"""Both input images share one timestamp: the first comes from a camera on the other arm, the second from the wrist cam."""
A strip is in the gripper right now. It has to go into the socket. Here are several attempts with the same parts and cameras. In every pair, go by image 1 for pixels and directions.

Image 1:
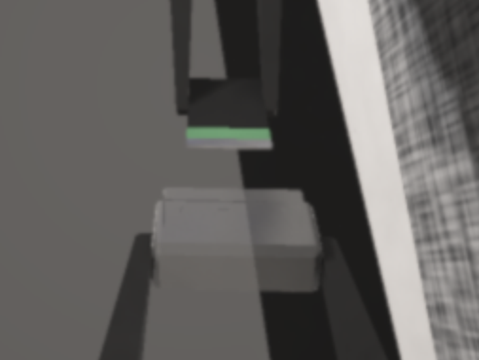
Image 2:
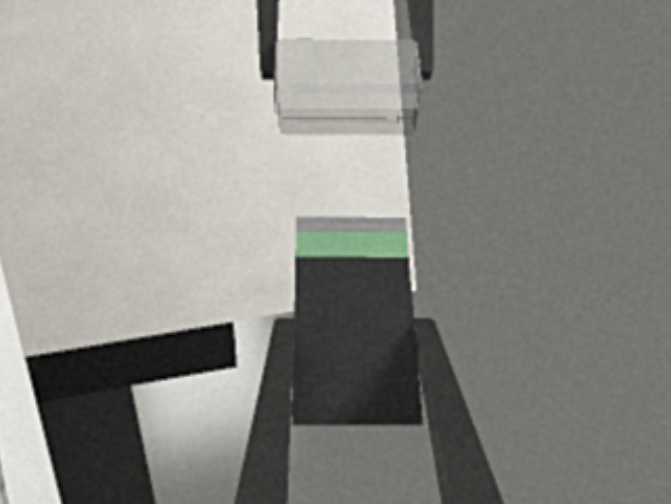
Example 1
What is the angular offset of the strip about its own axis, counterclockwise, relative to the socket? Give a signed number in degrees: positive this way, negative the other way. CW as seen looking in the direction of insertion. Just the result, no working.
0.0
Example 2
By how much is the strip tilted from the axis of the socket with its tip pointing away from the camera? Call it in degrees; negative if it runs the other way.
0.0
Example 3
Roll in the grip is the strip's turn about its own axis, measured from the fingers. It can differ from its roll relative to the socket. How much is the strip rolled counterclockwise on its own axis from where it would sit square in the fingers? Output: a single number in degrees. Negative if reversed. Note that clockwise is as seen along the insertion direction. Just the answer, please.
0.0
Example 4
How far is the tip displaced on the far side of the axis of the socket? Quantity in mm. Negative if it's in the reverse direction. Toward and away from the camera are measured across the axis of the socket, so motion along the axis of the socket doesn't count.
0.0
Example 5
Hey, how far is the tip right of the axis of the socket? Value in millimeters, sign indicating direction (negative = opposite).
0.0
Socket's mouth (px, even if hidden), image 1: (232, 205)
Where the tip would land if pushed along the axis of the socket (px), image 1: (232, 205)
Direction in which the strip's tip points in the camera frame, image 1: [-0.02, 0.44, -0.90]
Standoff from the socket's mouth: 27.6 mm

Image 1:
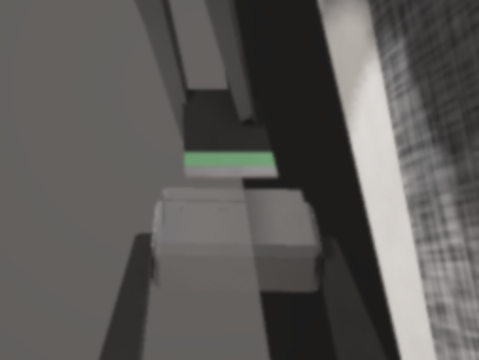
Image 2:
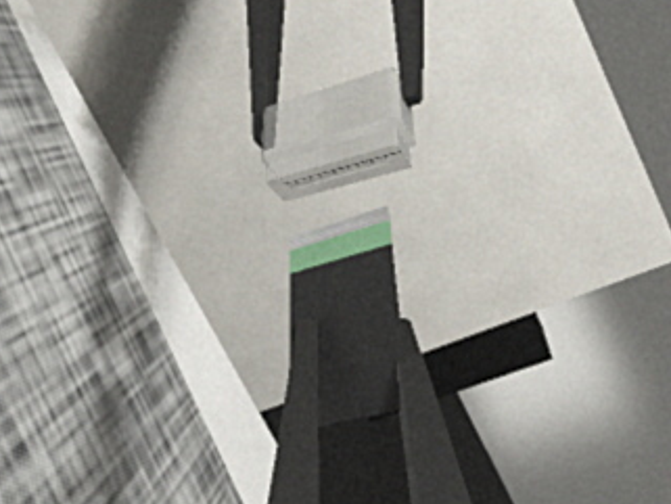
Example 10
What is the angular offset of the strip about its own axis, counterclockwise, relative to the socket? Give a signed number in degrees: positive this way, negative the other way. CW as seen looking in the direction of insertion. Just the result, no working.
0.9
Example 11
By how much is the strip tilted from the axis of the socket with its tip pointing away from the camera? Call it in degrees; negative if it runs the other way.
4.1
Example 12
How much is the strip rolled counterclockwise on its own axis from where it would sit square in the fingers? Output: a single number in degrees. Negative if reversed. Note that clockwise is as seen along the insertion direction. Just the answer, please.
27.5
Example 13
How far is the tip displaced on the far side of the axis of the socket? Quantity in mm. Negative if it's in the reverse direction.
0.0
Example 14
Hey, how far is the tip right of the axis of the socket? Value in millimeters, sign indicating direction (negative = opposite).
0.2
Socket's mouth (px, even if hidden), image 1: (232, 205)
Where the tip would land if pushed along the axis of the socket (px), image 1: (233, 205)
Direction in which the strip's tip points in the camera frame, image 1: [0.04, 0.50, -0.86]
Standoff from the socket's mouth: 13.1 mm

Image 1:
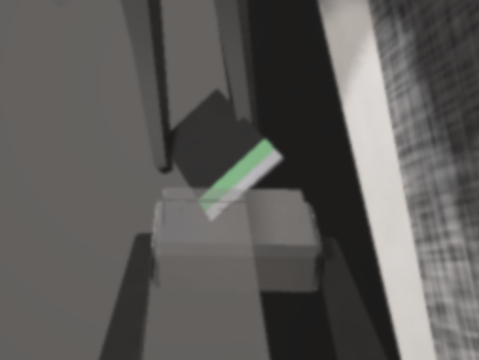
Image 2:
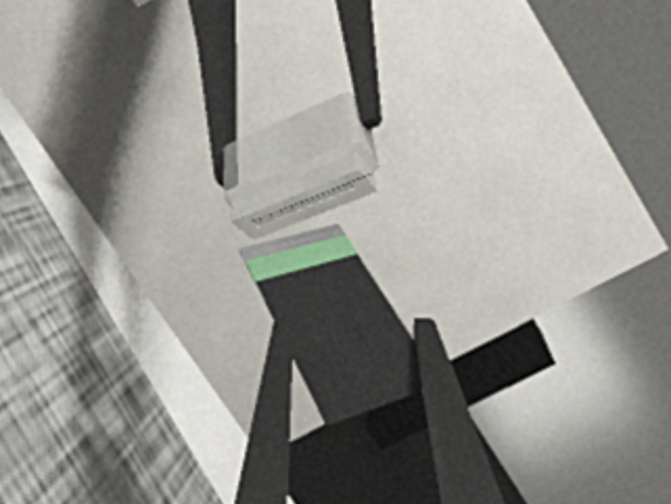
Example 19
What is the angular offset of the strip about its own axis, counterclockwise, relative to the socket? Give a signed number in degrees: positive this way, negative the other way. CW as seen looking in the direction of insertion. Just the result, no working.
-38.6
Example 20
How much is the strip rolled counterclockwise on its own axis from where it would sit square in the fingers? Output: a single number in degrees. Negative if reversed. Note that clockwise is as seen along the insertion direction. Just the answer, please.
-7.0
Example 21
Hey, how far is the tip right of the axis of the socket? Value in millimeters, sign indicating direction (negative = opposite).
4.1
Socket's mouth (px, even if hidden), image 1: (232, 205)
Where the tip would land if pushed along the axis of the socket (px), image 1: (248, 205)
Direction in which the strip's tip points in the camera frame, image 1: [0.34, 0.39, -0.86]
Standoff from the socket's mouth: 6.7 mm

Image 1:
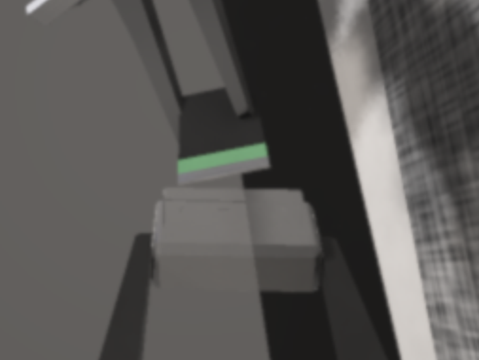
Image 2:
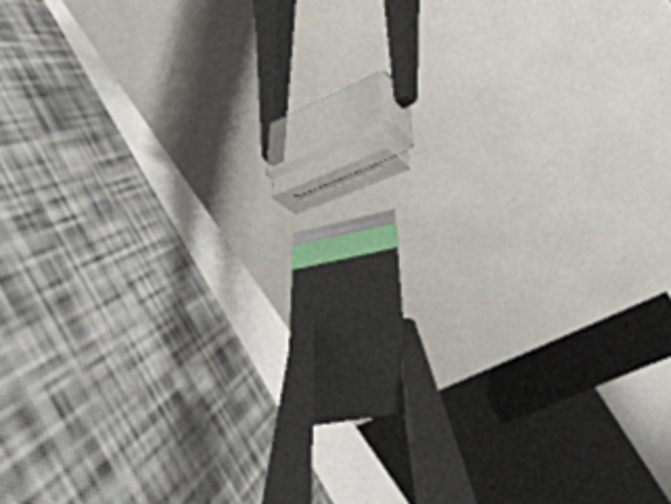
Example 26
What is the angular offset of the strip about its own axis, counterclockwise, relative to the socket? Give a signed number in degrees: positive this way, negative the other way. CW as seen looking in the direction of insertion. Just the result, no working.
-13.8
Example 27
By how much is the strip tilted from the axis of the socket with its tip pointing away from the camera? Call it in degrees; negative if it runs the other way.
3.6
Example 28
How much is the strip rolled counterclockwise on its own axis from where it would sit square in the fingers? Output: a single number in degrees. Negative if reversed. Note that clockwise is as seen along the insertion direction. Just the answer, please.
23.2
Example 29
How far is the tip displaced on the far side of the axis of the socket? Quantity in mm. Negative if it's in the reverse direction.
-1.1
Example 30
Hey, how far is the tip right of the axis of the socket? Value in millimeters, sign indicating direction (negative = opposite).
-1.8
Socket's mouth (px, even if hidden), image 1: (232, 205)
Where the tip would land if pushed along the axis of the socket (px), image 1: (224, 202)
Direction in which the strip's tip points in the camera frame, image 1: [0.02, 0.50, -0.87]
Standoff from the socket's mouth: 11.9 mm

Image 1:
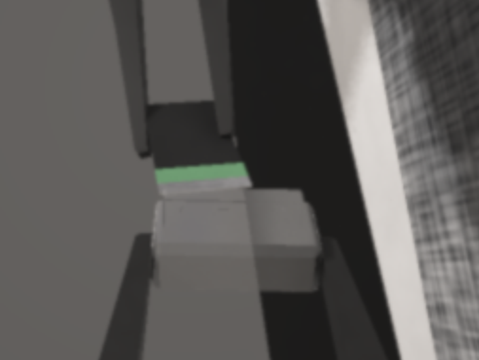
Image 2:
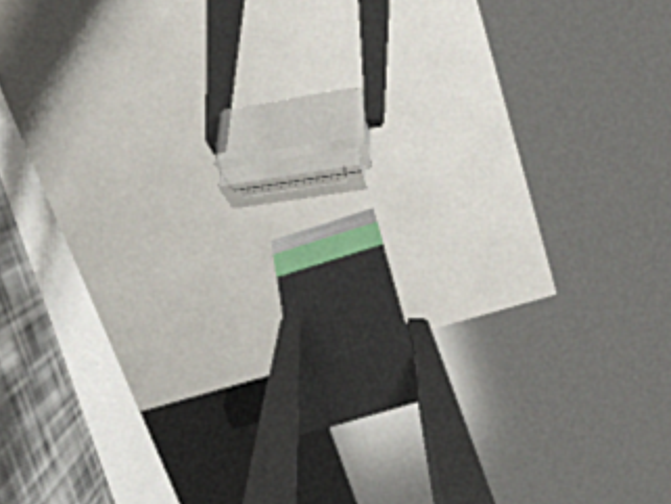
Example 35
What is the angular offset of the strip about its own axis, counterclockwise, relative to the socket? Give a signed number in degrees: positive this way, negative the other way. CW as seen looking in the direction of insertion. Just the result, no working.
1.0
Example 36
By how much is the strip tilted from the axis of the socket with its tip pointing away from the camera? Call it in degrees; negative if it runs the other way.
4.0
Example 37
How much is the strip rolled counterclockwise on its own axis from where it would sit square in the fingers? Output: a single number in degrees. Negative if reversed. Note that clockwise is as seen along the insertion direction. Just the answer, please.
17.0
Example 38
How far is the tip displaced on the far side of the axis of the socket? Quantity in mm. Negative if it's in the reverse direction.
2.1
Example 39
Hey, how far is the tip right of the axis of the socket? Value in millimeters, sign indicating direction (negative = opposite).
-6.6
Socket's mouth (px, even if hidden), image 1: (232, 205)
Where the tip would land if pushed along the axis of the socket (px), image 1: (206, 213)
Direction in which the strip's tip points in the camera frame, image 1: [0.17, 0.49, -0.86]
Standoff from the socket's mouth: 9.8 mm

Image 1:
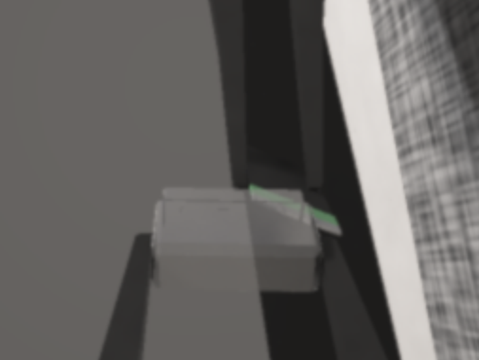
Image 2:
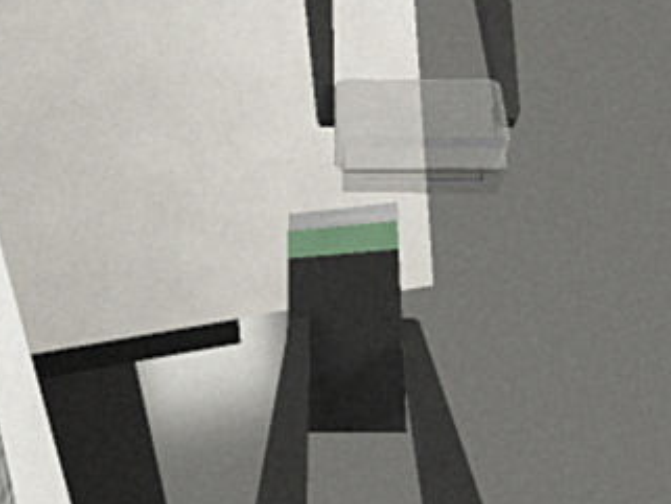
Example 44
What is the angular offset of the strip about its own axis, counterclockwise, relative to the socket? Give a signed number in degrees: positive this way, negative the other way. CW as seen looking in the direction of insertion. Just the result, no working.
21.0
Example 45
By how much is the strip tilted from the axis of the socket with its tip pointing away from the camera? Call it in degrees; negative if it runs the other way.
-12.8
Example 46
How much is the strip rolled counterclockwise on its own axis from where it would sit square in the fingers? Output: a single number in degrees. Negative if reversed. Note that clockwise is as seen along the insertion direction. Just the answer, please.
21.0
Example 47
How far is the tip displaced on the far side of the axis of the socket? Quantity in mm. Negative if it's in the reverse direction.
8.8
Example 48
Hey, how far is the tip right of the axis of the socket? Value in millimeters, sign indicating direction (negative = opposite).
15.9
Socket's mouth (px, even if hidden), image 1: (232, 205)
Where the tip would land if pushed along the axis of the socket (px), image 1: (299, 226)
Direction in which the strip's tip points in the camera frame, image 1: [-0.01, 0.23, -0.97]
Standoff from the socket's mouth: 3.5 mm
